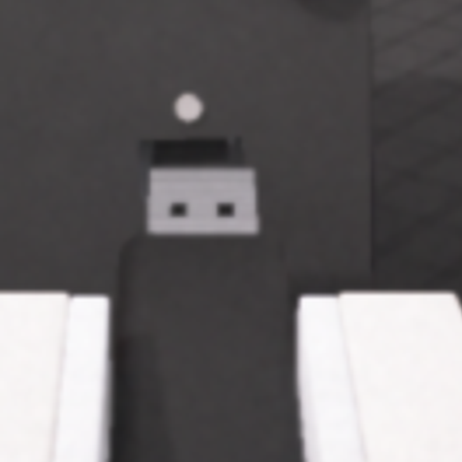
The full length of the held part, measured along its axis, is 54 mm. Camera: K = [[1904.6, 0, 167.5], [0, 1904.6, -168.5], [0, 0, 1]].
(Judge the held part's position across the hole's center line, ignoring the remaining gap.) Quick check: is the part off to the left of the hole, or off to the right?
It's off to the right.
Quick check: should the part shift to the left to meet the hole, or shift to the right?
It should shift to the left.
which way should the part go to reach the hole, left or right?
left
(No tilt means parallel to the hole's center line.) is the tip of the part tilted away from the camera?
no
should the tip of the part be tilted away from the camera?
yes
